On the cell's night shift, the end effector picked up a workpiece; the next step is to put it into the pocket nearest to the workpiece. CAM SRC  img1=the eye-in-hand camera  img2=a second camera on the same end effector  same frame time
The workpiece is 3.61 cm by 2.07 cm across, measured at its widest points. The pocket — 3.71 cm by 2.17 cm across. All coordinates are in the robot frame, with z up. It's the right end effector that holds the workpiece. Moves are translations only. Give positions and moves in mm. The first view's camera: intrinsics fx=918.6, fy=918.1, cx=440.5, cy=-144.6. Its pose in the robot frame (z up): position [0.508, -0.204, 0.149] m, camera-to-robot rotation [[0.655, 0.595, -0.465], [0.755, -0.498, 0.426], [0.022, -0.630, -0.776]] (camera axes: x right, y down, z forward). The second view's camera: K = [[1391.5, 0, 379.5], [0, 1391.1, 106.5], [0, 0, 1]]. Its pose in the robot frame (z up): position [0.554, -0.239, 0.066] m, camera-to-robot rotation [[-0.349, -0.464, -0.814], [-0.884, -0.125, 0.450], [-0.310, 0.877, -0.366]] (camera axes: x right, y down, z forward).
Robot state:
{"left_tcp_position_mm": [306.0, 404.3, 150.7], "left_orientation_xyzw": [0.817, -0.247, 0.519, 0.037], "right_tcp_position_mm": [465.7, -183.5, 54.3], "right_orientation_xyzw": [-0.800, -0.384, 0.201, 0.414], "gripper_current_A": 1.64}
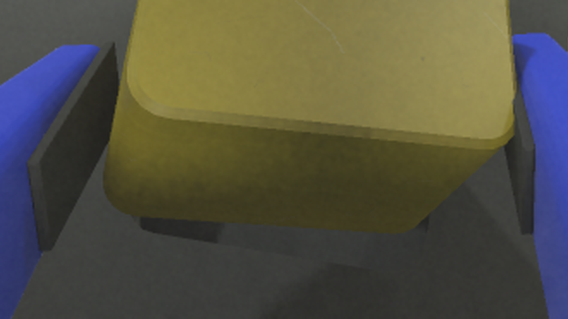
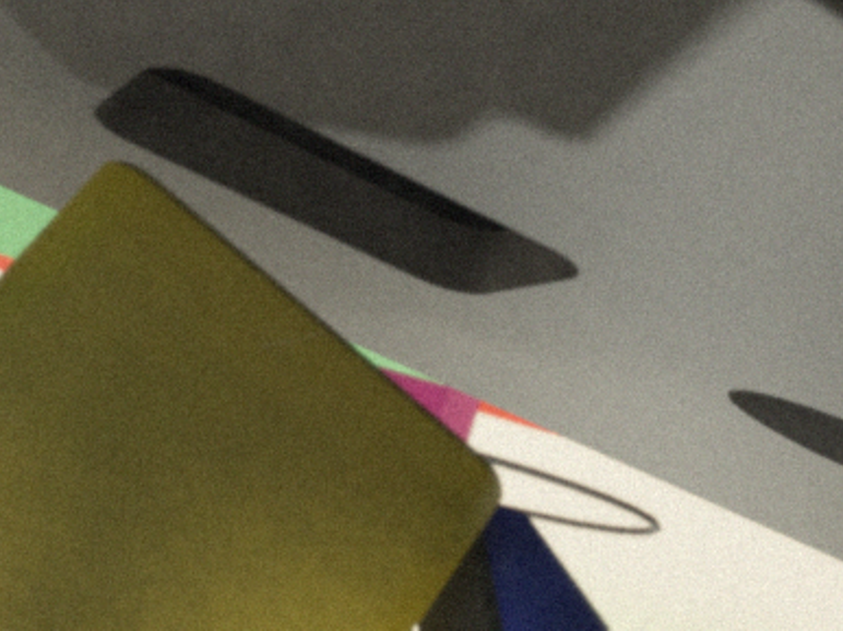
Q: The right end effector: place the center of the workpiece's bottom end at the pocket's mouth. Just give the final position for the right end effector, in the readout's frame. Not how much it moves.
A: [465.0, -182.6, 42.4]

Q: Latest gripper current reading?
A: 1.64 A
